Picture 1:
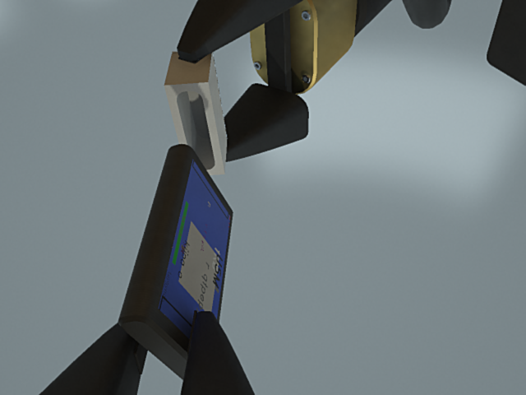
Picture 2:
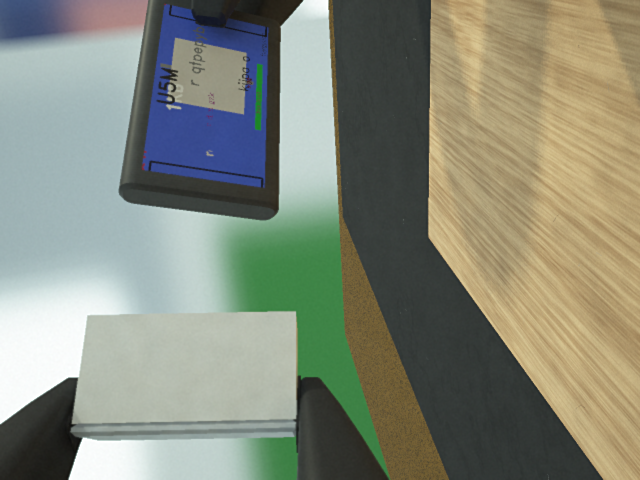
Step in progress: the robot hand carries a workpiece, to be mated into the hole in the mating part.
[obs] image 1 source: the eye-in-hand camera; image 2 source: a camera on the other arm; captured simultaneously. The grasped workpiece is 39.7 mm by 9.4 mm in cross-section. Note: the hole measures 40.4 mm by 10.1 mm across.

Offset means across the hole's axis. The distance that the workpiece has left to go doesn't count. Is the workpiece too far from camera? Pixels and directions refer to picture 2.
No
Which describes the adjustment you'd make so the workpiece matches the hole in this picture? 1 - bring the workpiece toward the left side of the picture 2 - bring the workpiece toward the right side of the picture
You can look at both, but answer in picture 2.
2
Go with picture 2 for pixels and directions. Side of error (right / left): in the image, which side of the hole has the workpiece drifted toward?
Left
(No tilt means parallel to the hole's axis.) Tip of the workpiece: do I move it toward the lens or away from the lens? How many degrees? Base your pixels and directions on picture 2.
Away from the lens, 4°
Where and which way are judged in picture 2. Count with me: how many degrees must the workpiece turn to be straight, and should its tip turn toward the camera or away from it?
4 degrees, away from the camera.
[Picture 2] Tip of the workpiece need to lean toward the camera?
No
